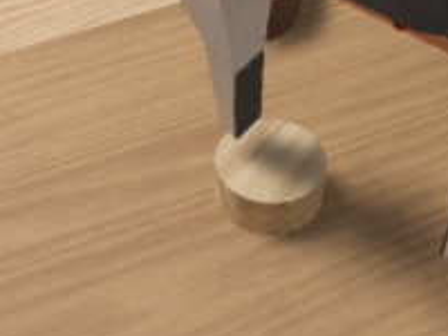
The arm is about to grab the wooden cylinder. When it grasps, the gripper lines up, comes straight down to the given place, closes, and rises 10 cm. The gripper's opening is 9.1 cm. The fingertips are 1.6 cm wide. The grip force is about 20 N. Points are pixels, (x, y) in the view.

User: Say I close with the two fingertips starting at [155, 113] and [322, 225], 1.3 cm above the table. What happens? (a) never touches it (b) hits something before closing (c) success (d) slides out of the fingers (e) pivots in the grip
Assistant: c
